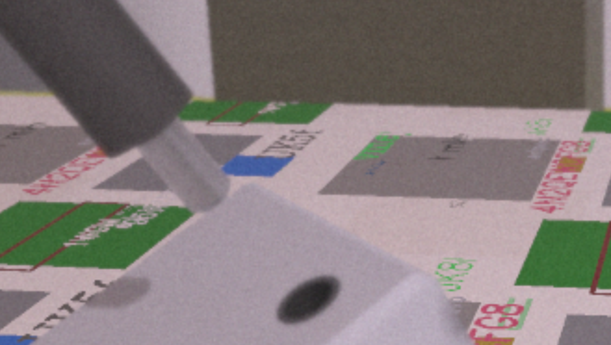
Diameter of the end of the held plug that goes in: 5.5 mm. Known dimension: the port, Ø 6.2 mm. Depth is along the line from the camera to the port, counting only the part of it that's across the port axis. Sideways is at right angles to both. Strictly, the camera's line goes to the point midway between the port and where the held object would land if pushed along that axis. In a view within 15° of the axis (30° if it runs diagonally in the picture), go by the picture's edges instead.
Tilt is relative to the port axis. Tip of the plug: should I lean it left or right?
Left.
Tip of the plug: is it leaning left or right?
Right.
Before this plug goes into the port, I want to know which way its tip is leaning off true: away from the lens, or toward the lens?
Toward the lens
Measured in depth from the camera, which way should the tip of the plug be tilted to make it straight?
Away from the camera
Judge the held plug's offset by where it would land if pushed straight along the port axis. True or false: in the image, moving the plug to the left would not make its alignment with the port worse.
False
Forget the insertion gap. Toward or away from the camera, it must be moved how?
Toward the camera
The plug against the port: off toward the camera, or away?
away
